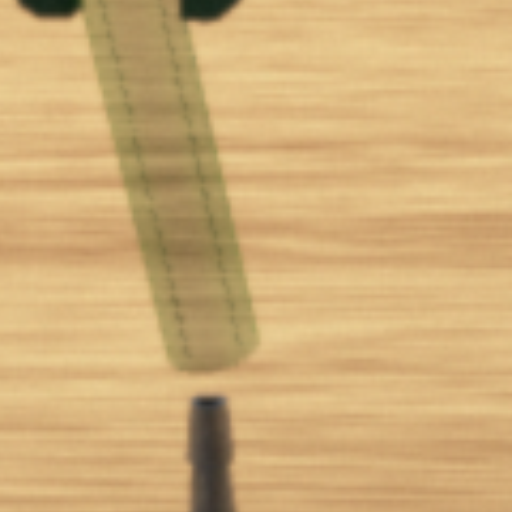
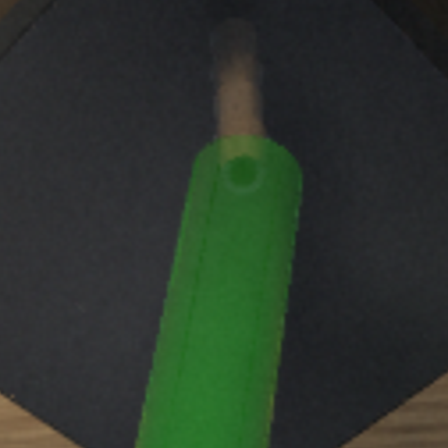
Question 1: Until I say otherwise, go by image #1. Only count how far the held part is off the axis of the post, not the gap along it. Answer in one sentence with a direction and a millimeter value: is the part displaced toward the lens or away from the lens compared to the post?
It is displaced 2.3 mm away from the lens.
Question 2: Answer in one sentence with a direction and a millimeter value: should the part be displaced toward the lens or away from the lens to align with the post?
It should be displaced 2.3 mm toward the lens.
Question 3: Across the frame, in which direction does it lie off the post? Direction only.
right
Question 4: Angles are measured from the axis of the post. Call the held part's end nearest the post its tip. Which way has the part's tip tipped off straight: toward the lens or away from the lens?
Away from the lens, by 8.8°.
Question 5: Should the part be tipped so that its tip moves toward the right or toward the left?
Its tip should move toward the left.
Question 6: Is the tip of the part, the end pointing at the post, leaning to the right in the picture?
Yes
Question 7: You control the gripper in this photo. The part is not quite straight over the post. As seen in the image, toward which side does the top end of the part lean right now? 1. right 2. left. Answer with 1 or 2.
2
